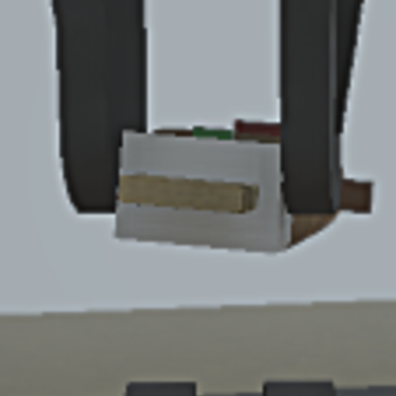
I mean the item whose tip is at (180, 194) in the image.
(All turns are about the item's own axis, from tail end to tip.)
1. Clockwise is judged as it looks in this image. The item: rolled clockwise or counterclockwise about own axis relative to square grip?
clockwise
